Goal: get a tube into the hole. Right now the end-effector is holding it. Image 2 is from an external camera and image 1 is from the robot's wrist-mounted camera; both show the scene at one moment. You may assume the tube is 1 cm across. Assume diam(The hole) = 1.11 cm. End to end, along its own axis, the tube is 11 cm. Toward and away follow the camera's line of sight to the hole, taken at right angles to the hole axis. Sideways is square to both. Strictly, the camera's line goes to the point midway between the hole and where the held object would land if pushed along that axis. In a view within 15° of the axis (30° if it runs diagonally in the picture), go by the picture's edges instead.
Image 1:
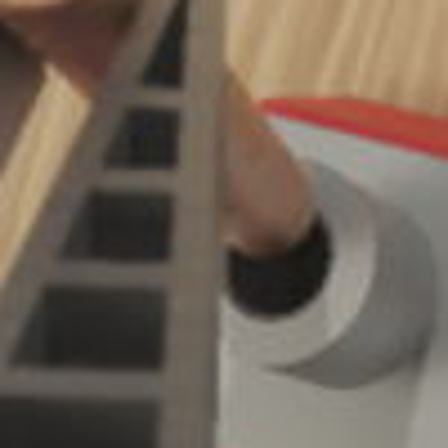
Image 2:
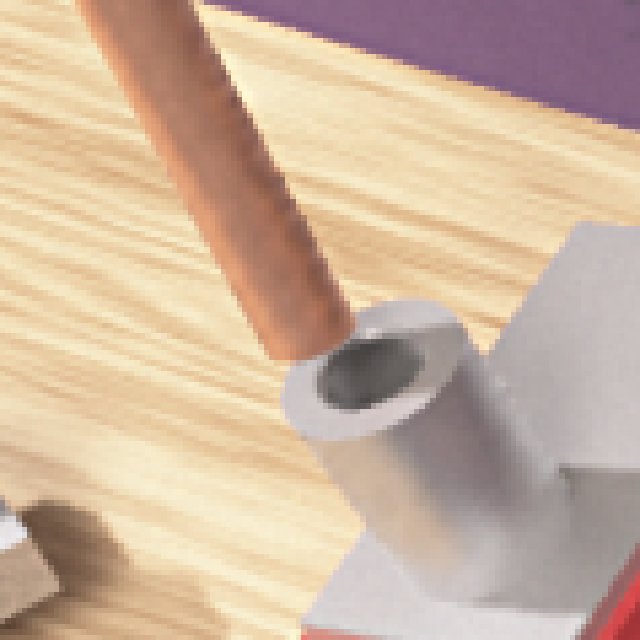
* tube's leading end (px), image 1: (266, 205)

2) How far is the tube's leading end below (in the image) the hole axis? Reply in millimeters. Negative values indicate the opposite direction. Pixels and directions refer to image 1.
-4.2

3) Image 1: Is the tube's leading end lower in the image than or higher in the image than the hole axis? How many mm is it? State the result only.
4.2 mm higher

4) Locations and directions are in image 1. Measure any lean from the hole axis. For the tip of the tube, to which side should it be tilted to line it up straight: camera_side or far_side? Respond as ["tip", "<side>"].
["tip", "camera_side"]

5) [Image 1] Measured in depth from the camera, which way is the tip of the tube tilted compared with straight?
Away from the camera
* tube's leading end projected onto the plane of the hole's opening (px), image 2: (335, 370)
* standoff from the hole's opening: 5.1 mm
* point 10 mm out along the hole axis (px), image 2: (325, 300)
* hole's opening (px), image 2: (372, 368)
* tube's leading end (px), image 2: (311, 336)
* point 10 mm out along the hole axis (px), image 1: (245, 244)

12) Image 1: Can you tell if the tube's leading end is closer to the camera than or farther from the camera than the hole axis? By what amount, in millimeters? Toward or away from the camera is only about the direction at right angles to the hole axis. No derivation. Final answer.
1.6 mm farther

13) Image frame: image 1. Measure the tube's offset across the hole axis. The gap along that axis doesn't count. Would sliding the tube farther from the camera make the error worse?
Yes

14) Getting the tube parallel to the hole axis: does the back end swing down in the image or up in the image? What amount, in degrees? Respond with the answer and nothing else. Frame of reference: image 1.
4° down

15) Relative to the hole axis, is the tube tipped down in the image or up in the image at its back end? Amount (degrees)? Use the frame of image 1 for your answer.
4° up
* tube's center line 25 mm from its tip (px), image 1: (230, 163)
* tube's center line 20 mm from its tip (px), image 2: (224, 174)
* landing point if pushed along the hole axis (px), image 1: (281, 213)
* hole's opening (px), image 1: (276, 258)

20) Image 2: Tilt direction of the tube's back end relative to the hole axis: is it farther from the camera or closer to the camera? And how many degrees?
8° farther

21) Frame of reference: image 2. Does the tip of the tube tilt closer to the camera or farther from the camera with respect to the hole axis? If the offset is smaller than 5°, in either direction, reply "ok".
closer
